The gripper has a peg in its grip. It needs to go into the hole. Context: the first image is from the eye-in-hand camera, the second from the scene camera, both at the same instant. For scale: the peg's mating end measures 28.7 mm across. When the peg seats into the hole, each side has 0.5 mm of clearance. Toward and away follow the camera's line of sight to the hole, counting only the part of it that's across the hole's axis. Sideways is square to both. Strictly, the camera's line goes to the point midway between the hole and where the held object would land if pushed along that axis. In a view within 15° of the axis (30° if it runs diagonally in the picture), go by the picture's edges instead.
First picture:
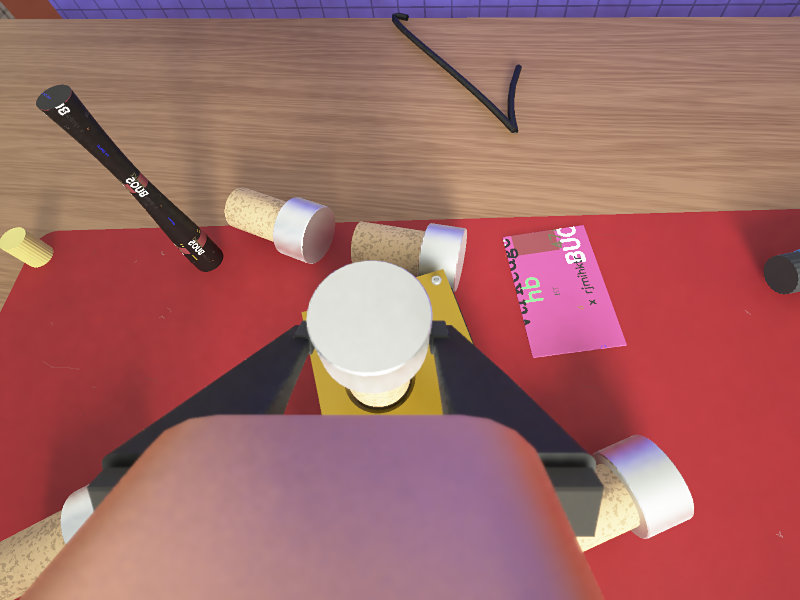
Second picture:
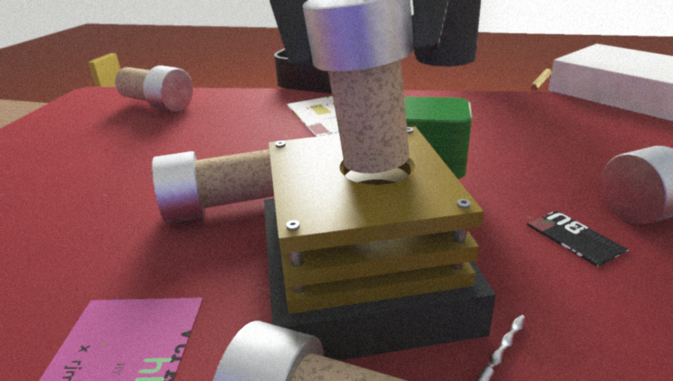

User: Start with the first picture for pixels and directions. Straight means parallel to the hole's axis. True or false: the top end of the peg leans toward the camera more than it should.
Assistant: True
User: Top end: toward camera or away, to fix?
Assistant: away
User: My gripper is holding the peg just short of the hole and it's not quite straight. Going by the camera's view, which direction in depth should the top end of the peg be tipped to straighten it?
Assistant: Away from the camera
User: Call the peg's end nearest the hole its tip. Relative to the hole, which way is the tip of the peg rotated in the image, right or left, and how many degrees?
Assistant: Left, 6 degrees
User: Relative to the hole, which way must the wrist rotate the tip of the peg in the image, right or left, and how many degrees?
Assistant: Right, 6 degrees
